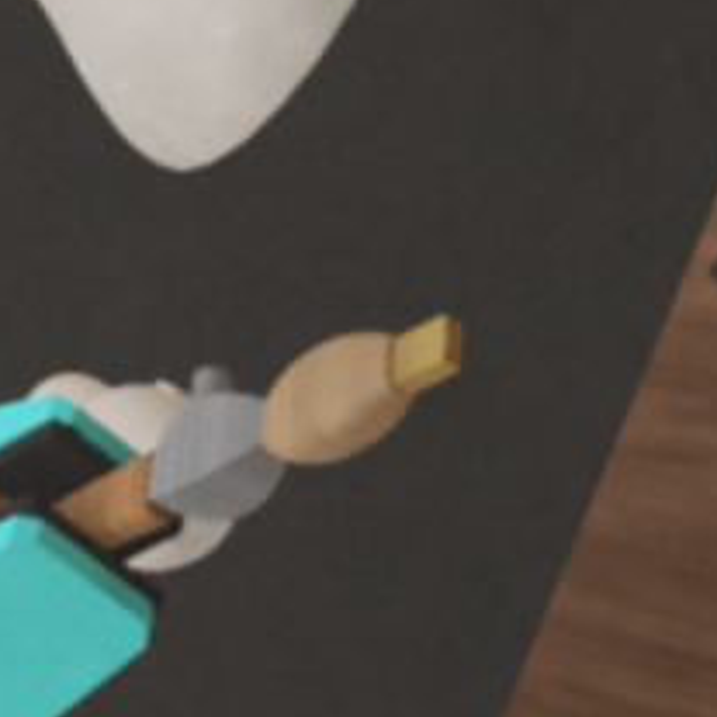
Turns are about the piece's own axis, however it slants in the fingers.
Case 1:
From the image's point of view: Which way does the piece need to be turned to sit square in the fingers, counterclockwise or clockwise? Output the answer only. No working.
clockwise

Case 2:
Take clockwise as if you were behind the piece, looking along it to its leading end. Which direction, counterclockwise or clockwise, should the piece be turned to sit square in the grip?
counterclockwise
